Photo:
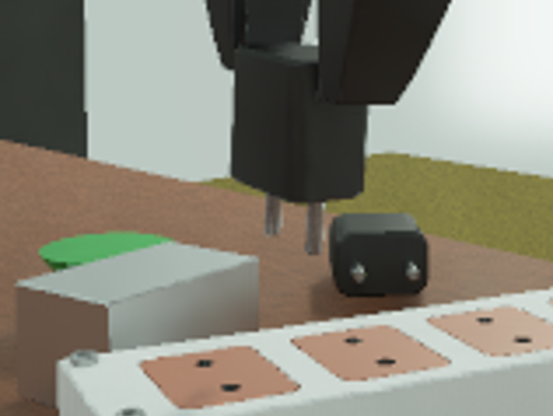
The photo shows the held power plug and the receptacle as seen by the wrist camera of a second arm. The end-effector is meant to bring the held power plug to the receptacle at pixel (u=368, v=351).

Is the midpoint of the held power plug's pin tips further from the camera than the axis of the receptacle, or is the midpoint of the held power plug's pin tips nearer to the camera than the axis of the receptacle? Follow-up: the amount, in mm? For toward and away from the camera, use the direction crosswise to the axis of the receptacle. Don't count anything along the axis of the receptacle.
Unclear from this view: somewhere between 1 mm further and 13 mm further. I'd look again from closer, or from another side.
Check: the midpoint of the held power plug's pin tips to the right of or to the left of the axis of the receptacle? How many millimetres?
left, 20 mm
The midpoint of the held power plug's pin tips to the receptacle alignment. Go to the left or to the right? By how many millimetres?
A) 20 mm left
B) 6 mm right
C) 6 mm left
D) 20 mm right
D
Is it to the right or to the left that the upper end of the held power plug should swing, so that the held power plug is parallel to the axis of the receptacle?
left
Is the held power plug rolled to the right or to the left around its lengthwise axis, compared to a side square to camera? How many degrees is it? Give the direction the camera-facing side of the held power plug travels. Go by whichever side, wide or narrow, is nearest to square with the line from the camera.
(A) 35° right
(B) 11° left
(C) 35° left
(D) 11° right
A
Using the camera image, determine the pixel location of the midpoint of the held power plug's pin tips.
(292, 244)
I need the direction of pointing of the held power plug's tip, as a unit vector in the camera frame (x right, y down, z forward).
[-0.06, 0.99, 0.13]
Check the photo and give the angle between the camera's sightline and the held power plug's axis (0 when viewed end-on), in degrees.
74°
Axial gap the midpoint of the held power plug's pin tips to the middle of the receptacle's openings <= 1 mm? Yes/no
no
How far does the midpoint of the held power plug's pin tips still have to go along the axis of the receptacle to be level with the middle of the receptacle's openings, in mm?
27 mm
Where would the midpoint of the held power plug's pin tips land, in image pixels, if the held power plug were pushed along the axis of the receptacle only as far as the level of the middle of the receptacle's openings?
(292, 345)
